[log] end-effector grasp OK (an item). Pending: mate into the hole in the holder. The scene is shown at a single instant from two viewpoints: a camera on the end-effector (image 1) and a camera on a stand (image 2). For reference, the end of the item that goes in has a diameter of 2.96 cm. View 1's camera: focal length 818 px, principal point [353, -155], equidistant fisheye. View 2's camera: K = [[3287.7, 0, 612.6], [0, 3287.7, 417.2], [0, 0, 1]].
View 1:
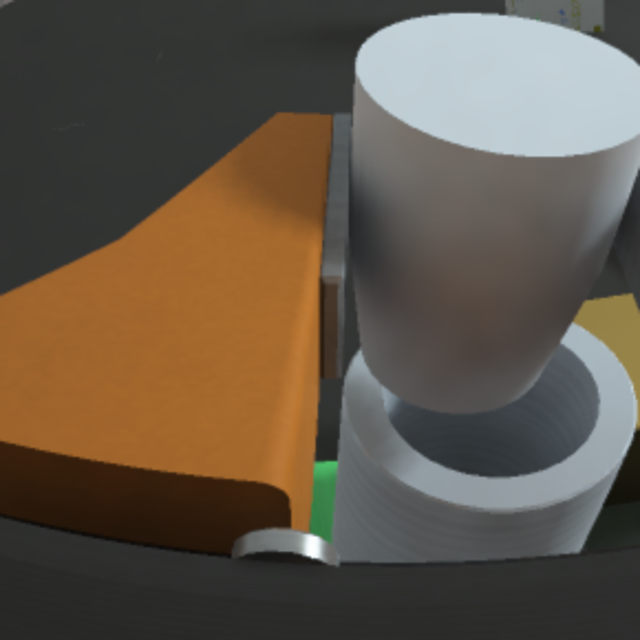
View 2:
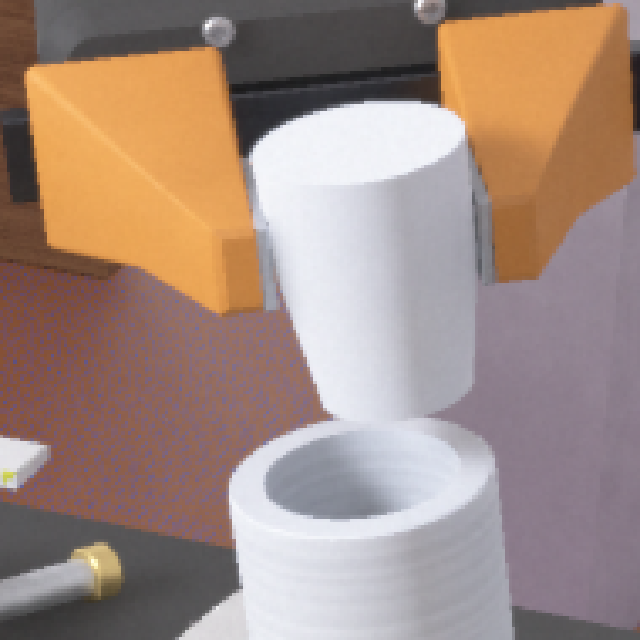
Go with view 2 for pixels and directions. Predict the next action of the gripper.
Tilt the item's rear end 2° right, pivoting on its leading end. Move the item 6.9 mm left and 2.5 mm towards the camera. Then slide it straight in.

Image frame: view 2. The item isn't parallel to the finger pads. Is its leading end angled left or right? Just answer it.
Right
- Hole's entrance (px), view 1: [492, 393]
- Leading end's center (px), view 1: [452, 346]
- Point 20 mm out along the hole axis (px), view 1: [515, 292]
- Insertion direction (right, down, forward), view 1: [-0.05, 0.98, 0.20]
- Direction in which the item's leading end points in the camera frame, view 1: [-0.09, 0.98, 0.20]
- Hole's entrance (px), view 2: [361, 473]
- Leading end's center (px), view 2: [397, 387]
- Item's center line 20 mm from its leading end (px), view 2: [378, 267]
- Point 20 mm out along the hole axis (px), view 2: [346, 354]
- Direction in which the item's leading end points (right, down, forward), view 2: [0.11, 0.89, 0.45]
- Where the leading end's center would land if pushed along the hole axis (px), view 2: [406, 460]
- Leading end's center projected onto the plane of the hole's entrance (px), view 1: [441, 405]

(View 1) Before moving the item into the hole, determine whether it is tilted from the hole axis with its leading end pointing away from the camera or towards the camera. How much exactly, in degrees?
1° towards

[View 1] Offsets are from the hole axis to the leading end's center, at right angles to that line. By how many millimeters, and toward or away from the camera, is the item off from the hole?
3.7 mm toward the camera.

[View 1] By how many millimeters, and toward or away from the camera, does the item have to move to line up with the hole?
3.7 mm away from the camera.
